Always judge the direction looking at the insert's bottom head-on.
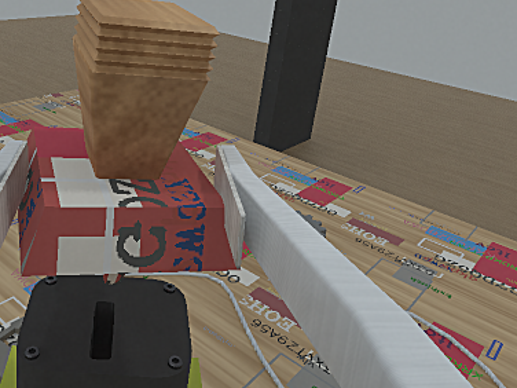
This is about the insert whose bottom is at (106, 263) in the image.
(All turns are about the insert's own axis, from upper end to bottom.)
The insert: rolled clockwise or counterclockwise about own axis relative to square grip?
Clockwise
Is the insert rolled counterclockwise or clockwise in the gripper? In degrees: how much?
Clockwise, 14°
